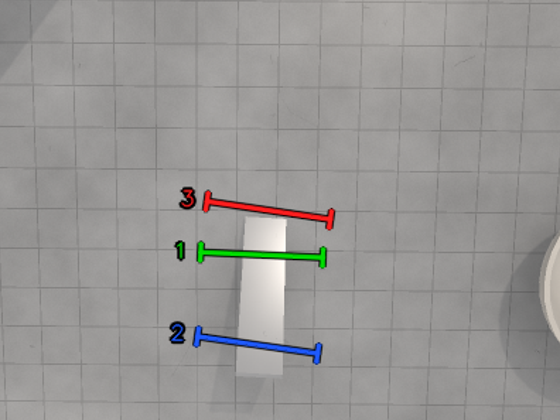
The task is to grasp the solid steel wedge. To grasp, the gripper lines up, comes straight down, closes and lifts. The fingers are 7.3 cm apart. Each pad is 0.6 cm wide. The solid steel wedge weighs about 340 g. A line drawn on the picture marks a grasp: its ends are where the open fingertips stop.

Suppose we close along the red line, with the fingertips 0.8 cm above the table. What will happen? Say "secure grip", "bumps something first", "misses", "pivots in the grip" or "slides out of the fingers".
misses
